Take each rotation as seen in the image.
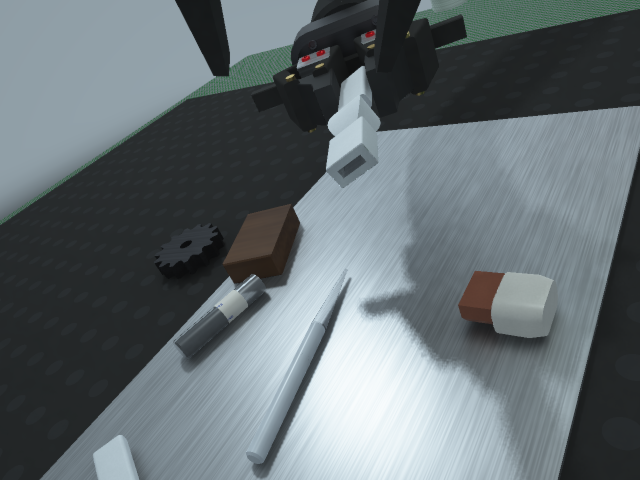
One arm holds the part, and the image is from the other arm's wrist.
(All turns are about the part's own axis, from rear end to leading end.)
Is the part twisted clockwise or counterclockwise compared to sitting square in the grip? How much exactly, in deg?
Counterclockwise, 20.6 deg
